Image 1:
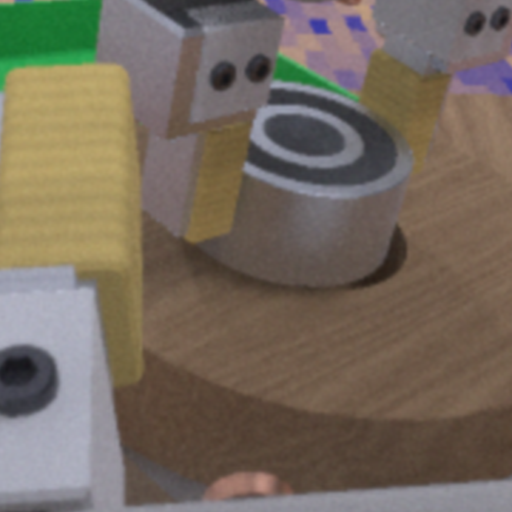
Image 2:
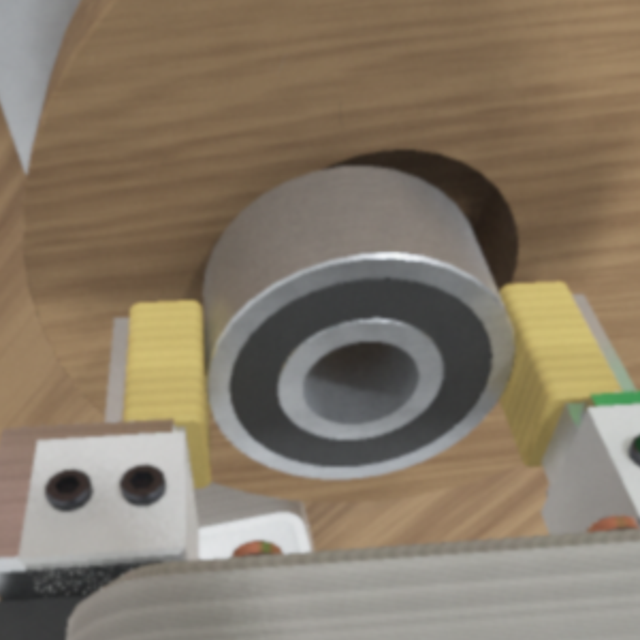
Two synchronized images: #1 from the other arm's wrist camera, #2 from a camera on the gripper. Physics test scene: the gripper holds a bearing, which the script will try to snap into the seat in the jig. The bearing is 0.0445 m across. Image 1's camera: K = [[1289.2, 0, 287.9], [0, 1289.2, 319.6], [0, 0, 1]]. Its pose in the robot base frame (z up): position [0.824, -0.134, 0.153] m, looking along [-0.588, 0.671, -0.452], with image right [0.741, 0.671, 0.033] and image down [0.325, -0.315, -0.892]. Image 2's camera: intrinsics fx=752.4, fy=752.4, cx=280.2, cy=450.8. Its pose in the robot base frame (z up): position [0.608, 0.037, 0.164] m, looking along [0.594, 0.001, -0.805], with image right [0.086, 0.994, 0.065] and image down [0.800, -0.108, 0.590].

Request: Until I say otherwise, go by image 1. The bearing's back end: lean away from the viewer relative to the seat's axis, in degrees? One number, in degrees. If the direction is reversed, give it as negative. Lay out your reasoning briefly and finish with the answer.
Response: Leading end at (282, 222)
20 mm back along its center line: (303, 137)
If it were straight, that would be at (303, 137)
The difference has a component of 0.2 px toward the viewer
At about 2.35 px/mm, that's 0.2 / 2.35 = 0.1 mm
Its back end leans asin(0.1 / 20) = 0° that way
So: 0
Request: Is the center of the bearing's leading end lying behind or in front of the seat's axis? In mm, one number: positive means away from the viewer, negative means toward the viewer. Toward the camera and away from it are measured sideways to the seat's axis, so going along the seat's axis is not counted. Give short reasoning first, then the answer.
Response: Image 1: leading end at (282, 222), seat at (303, 226)
Image 2: leading end at (341, 294), seat at (380, 280)
Let g be the gap along the axis, d the offset away from image 1's camera, and s the offset to the right in image 1
s ≈ -4.3 mm
In image 1 it looks -0.2 mm out along the axis: 0.86 g + 0.52 d = -0.2
In image 2 it looks -6.5 mm across the axis (right is positive): 0.93 d + 0.37 s = -6.5
Solving: g = 3.0 mm, d = -5.3 mm
So: -5.3
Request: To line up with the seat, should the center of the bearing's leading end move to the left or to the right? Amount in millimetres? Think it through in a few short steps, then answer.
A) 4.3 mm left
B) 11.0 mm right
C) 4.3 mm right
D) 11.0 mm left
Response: Leading end at (282, 222), seat at (303, 226)
Gap along the axis ≈ 3.0 mm
Pushed straight in, it lands at (279, 234)
Its miss has a component of 20.7 px to the left
Scale that way ≈ 4.79 px/mm
Offset = 20.7 / 4.79 = 4.3 mm
So: C
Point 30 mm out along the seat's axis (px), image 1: (335, 100)
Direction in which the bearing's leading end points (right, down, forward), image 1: [-0.21, 0.79, 0.58]
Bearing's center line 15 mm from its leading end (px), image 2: (354, 357)
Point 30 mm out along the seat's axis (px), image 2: (416, 413)
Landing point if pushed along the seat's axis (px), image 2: (338, 282)
